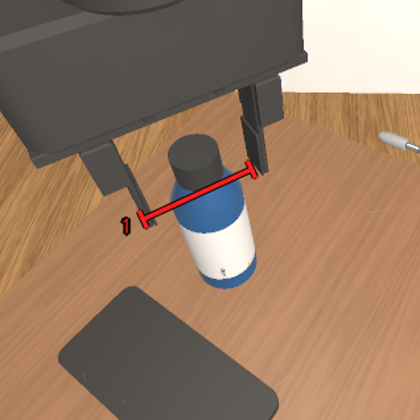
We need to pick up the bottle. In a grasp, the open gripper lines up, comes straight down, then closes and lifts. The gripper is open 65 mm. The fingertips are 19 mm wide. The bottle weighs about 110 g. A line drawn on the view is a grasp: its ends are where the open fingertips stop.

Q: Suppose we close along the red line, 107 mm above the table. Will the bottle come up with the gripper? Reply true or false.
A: false
